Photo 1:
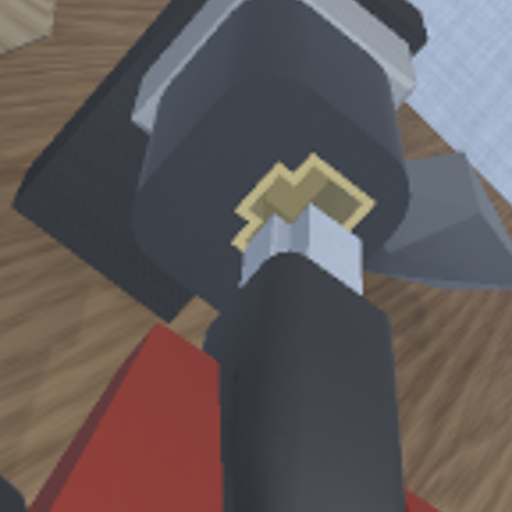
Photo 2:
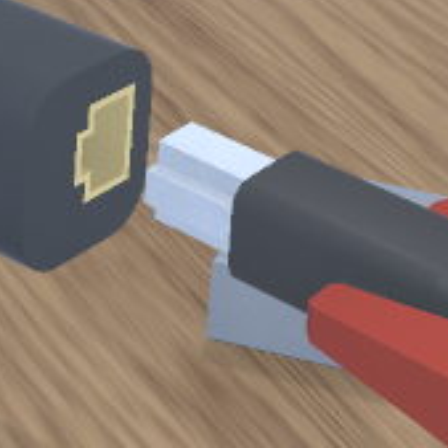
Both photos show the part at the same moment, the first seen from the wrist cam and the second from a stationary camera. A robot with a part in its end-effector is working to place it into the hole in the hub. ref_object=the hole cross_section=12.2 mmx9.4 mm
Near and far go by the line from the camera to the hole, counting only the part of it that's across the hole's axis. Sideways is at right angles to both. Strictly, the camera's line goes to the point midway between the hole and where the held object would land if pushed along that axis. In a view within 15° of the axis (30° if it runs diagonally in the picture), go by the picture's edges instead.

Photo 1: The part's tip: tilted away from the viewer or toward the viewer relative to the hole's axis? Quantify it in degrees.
0.0°
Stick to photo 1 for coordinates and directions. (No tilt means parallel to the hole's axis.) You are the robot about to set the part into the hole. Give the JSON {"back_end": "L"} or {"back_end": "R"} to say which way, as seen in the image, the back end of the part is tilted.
{"back_end": "L"}
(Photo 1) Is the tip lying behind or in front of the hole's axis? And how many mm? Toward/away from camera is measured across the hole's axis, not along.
1.2 mm in front
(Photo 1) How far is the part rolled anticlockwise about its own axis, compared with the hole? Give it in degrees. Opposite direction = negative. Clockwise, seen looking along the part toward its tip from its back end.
2.5
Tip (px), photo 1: (301, 259)
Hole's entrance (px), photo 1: (303, 222)
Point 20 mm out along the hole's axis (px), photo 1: (304, 312)
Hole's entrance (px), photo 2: (109, 142)
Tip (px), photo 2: (171, 169)
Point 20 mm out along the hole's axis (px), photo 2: (229, 194)
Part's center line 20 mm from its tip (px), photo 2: (294, 227)
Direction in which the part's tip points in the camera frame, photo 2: [-0.80, -0.28, 0.52]
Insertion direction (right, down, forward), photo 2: [-0.82, -0.26, 0.51]
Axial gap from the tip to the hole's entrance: 11.2 mm
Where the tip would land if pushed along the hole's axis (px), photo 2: (104, 140)
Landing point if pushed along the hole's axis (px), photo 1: (300, 212)
